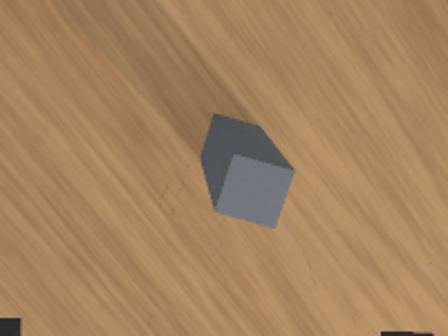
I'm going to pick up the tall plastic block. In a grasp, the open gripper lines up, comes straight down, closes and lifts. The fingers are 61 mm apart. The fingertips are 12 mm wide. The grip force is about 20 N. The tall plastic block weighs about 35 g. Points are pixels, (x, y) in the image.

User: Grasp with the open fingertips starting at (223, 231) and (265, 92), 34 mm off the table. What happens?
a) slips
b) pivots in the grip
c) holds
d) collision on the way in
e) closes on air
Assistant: c
